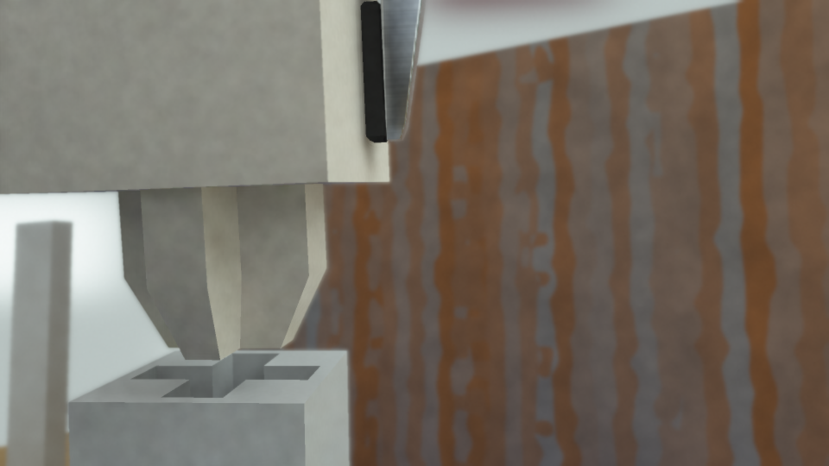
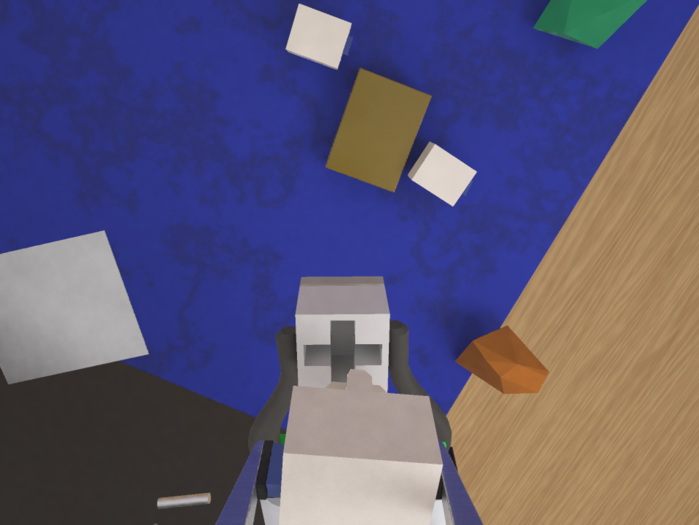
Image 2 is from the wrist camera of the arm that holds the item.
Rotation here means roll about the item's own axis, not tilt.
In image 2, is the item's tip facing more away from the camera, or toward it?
Away

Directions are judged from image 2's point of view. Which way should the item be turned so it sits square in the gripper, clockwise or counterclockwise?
Counterclockwise
